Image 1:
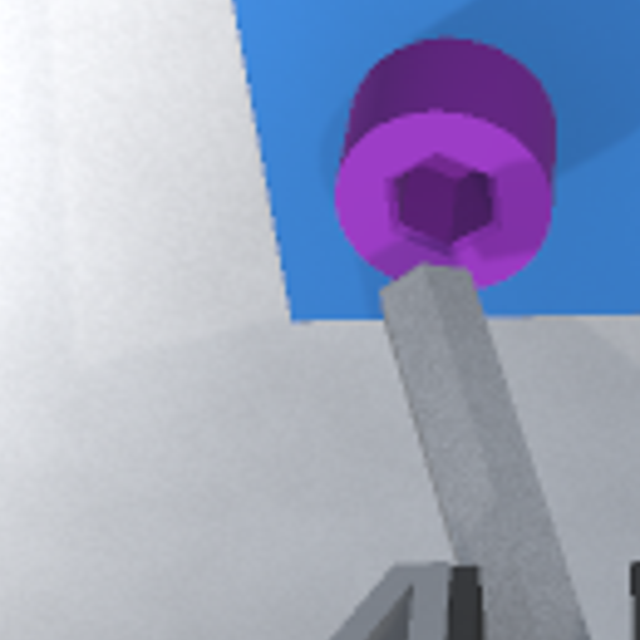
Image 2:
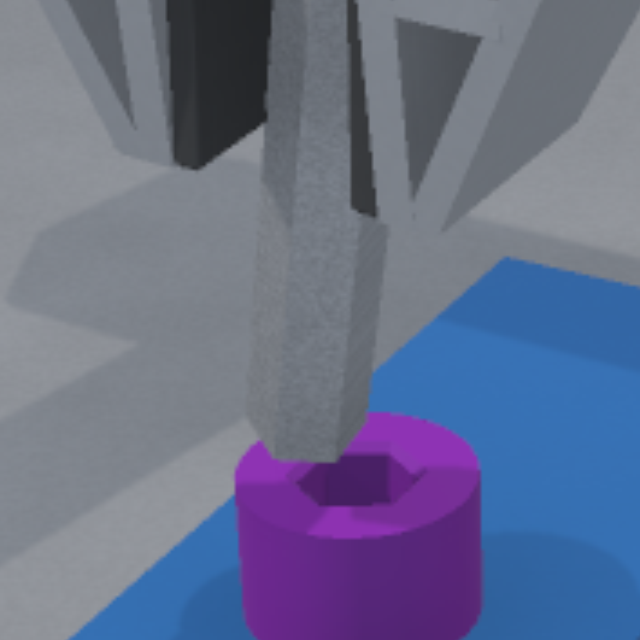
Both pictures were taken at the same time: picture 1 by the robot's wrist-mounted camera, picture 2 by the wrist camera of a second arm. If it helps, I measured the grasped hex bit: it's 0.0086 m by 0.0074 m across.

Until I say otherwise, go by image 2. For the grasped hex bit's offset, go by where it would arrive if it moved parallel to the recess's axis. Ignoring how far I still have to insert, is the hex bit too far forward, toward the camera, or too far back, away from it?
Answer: It's too far forward.
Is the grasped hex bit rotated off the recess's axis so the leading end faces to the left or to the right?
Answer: left
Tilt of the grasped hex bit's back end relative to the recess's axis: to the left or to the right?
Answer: right
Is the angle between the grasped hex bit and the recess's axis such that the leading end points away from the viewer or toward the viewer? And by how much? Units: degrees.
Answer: 24° away
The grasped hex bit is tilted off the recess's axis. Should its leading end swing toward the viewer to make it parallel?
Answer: yes
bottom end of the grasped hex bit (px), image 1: (424, 290)
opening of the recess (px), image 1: (443, 205)
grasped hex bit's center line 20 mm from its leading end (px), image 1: (488, 495)
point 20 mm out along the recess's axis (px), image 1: (423, 359)
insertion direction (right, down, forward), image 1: [0.03, -0.68, 0.73]
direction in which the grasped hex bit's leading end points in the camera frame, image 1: [-0.28, -0.83, 0.48]
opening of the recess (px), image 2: (356, 473)
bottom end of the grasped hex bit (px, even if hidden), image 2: (305, 423)
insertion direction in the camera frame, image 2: [0.05, 0.83, 0.56]
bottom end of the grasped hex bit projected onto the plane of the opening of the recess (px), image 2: (309, 495)
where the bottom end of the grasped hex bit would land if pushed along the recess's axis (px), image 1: (430, 247)
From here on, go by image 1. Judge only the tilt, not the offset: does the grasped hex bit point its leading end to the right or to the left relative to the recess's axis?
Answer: left
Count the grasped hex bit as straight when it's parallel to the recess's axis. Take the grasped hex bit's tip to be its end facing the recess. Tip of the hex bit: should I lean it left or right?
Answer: Right.
